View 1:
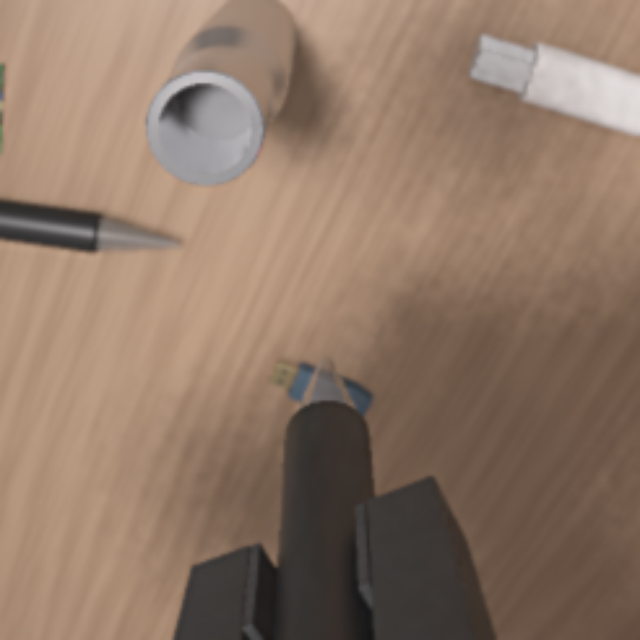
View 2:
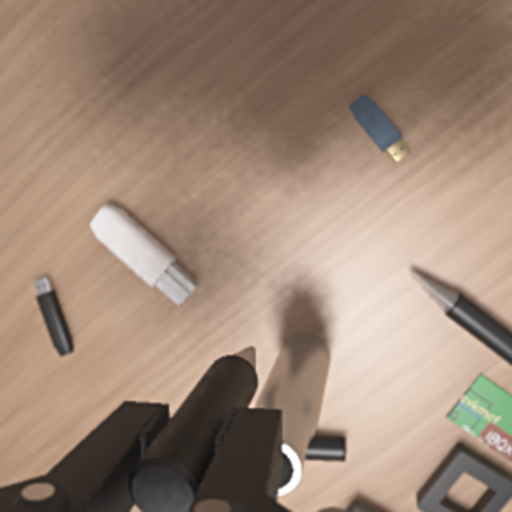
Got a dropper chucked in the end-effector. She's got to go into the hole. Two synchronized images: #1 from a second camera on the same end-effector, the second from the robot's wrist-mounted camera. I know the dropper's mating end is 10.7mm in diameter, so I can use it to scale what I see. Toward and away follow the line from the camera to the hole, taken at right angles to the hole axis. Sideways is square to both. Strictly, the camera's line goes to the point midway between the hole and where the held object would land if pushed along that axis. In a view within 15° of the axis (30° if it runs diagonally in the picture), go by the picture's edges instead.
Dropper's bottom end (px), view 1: (326, 361)
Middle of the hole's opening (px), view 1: (204, 129)
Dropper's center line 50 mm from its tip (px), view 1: (329, 553)
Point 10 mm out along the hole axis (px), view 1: (196, 144)
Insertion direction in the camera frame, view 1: [0.00, -0.40, 0.92]
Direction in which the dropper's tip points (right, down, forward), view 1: [-0.01, -0.40, 0.92]
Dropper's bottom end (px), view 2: (251, 349)
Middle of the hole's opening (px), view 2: (269, 468)
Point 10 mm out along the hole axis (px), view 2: (264, 484)
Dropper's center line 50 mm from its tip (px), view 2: (203, 426)
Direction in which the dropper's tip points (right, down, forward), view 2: [0.02, -0.30, 0.95]
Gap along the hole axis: 0.0119 m
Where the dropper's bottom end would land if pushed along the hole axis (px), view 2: (259, 337)
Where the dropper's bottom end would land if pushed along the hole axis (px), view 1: (326, 330)
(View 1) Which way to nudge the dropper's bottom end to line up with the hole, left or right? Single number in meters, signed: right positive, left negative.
-0.0259
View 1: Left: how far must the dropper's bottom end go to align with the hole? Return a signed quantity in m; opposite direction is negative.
0.0259
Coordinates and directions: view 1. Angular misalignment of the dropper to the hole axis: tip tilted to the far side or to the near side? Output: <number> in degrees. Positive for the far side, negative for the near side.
0
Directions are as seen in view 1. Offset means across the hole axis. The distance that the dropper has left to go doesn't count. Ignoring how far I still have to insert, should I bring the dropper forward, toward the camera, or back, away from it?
I should bring it forward.
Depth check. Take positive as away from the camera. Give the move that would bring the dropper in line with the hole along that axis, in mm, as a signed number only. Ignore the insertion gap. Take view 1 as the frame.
-31.8
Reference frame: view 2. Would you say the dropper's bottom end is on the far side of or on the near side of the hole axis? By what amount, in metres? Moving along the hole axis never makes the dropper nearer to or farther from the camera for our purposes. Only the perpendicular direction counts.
Near side, 0.0371 m
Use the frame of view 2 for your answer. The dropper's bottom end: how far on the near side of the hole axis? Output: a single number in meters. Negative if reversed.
0.0371
